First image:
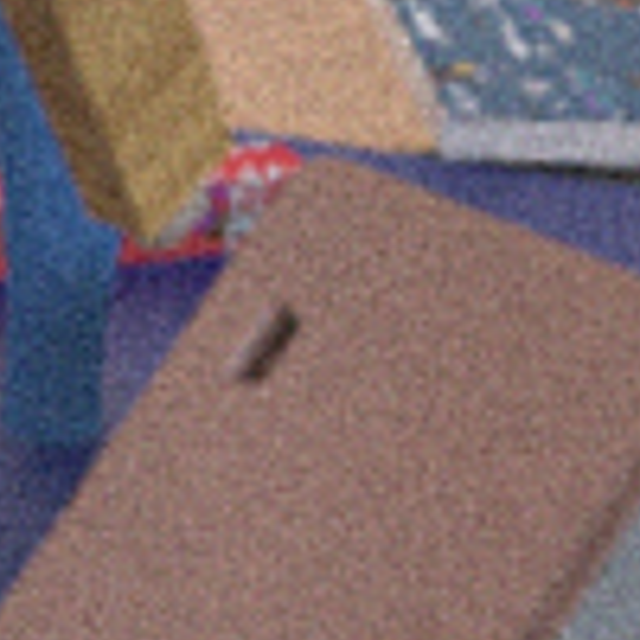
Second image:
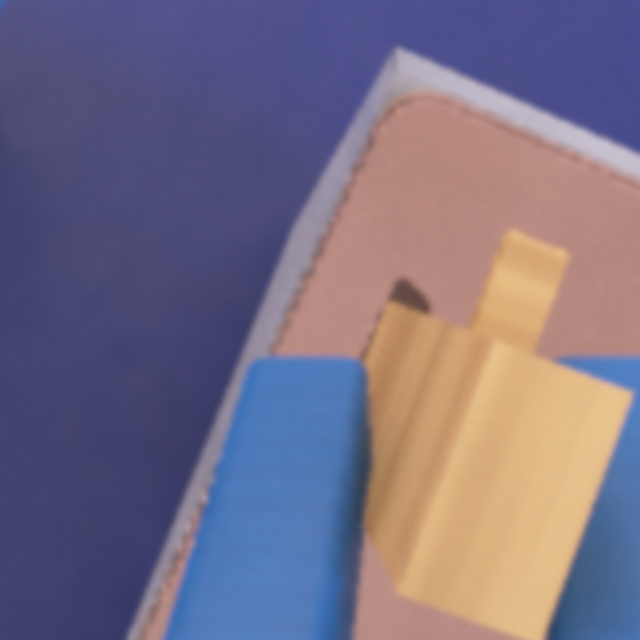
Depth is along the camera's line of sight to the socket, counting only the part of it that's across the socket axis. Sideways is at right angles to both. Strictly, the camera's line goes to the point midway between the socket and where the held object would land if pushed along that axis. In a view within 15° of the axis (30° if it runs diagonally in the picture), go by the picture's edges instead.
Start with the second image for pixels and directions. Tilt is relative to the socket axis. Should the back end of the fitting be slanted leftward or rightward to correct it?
It should be slanted leftward.
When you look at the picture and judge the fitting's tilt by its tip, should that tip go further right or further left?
The tip should go further right.
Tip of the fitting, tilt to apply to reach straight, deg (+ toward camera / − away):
15°
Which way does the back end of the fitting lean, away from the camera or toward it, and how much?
Toward the camera, 15 degrees.
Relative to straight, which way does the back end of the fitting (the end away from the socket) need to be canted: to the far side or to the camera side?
Far side
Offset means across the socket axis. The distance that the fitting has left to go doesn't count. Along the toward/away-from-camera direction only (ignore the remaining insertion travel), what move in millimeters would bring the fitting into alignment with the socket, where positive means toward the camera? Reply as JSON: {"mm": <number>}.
{"mm": -2.8}
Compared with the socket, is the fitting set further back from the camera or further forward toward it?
Further forward
